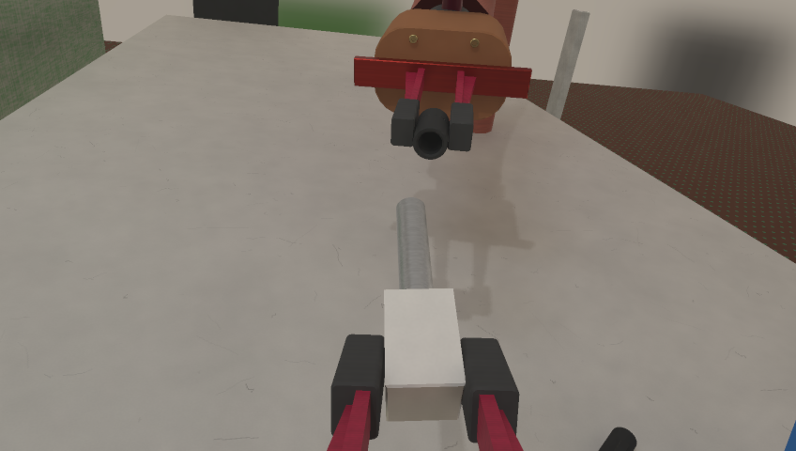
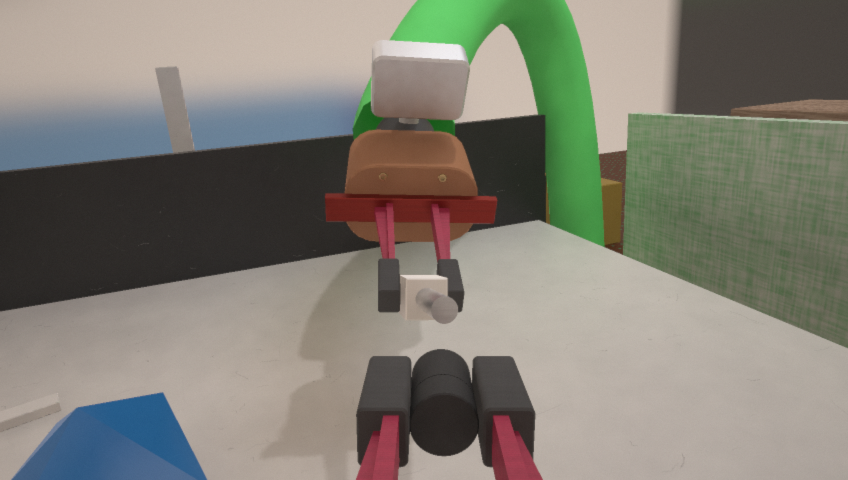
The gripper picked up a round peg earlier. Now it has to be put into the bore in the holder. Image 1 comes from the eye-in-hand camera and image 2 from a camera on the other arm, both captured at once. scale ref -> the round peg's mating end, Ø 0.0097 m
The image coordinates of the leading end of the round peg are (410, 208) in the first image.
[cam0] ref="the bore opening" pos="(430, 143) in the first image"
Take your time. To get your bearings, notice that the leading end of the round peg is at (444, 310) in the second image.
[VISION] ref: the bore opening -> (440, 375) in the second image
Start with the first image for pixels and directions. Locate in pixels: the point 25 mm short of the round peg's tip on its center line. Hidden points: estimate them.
(414, 265)
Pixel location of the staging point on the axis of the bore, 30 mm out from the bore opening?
(424, 176)
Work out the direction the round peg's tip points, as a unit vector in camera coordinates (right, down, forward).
[-0.03, -0.71, 0.70]
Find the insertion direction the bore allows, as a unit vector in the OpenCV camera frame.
[0.12, -0.54, 0.83]
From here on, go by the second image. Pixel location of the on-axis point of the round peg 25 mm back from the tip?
(432, 302)
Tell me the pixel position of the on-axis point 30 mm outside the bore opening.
(437, 332)
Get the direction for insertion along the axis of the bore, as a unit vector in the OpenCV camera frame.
[0.00, 0.20, -0.98]
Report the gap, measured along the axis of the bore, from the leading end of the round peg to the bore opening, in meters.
0.0534
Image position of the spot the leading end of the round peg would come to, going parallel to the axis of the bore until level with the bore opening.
(452, 377)
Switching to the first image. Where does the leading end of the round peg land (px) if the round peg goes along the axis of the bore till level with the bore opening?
(423, 144)
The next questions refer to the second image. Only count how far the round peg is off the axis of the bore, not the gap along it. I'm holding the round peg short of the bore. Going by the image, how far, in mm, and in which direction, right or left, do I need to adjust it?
2.9 mm, left
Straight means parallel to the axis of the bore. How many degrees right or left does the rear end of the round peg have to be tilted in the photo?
10° right.
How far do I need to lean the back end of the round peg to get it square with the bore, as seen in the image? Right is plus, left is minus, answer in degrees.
10°
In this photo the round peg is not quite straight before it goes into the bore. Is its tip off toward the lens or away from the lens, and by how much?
Toward the lens, 11°
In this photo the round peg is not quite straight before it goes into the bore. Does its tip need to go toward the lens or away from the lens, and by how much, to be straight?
Away from the lens, 11°
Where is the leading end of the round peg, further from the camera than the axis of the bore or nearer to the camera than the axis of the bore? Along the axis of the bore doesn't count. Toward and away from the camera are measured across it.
Further
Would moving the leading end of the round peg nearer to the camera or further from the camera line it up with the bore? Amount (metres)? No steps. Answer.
0.0007 m nearer
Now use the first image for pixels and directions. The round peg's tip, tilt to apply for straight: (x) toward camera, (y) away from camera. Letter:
y
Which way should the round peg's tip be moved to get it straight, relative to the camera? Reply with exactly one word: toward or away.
away
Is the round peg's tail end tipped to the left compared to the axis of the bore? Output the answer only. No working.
No
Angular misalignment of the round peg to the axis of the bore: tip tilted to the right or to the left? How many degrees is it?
10° left
